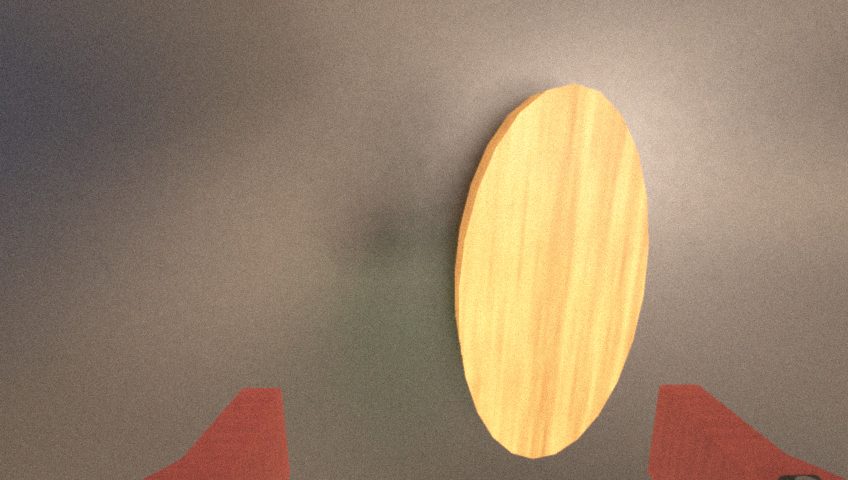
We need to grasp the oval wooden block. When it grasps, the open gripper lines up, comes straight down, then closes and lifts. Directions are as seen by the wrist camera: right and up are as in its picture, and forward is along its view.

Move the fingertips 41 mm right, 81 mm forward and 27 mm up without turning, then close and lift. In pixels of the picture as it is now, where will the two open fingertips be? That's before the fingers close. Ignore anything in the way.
[446, 281] and [644, 279]

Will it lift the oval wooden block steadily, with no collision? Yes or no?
Yes
